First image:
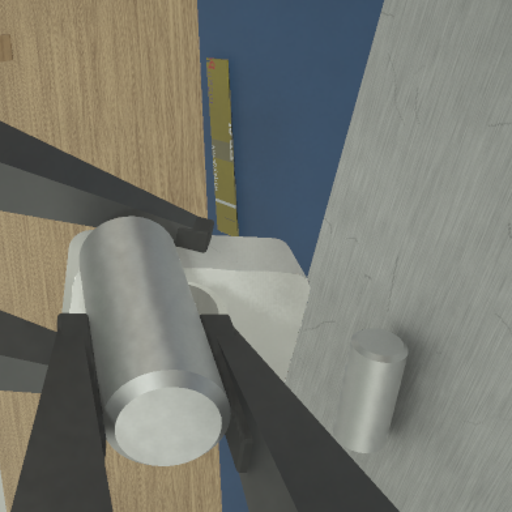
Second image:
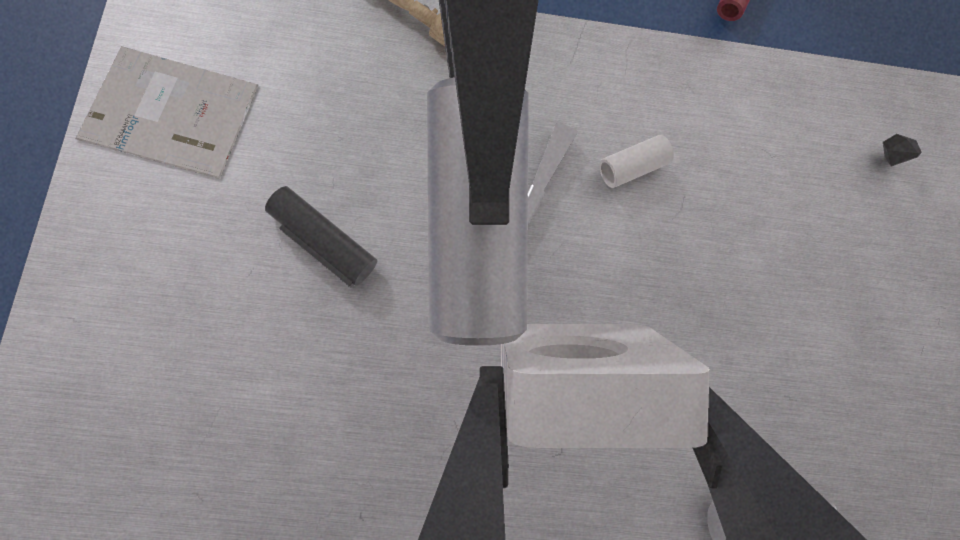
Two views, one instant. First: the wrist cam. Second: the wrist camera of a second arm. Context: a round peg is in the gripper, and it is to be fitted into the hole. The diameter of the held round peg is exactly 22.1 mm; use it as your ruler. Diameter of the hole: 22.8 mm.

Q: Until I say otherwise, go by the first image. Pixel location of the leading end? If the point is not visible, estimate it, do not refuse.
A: [126, 253]

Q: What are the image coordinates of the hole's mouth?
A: [174, 325]

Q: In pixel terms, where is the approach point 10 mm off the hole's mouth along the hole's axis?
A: [182, 351]

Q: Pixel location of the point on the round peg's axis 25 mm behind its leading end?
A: [142, 319]

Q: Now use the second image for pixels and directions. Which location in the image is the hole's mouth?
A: [573, 346]

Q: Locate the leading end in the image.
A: [477, 337]

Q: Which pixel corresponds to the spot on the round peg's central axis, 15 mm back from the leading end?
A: [477, 270]

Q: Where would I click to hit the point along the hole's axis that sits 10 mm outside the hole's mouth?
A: [573, 306]

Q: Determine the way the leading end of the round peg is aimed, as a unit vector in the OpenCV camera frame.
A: [0.00, 1.00, 0.09]

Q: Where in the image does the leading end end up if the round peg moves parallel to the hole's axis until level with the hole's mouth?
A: [477, 361]

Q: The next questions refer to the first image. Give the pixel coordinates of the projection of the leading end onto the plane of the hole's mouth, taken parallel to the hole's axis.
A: [123, 241]

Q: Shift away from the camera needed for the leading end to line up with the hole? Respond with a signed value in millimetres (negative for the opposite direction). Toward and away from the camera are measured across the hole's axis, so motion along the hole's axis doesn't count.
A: 28

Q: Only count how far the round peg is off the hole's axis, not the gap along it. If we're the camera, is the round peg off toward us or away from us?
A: toward us

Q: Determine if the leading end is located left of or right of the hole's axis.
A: left

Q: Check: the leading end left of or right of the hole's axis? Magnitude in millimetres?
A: 7 mm left
